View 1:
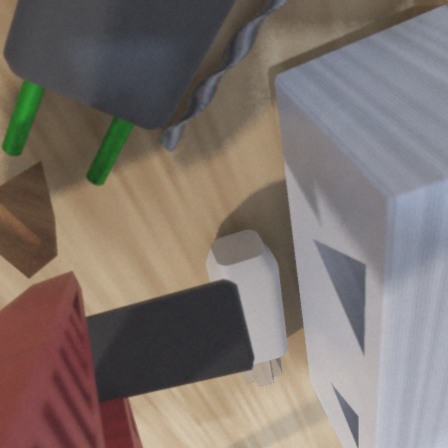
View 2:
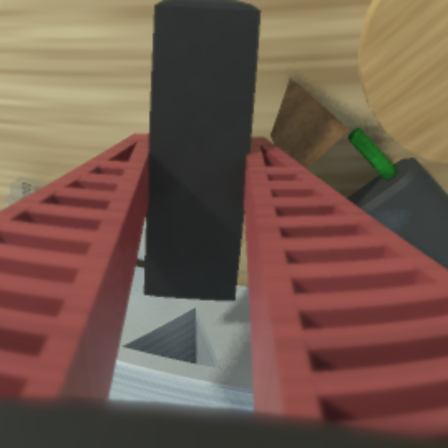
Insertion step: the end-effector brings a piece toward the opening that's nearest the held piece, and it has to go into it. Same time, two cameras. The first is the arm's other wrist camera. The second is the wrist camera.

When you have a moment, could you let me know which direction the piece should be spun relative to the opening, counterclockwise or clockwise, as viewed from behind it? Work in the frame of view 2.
Clockwise
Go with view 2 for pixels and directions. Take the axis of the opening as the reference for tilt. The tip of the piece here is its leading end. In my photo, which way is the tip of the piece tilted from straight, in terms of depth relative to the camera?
Toward the camera
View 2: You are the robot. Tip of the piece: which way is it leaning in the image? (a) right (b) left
b
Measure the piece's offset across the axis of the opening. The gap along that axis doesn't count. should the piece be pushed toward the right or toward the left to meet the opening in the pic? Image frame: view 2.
toward the left
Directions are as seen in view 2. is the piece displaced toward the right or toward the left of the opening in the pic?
toward the right
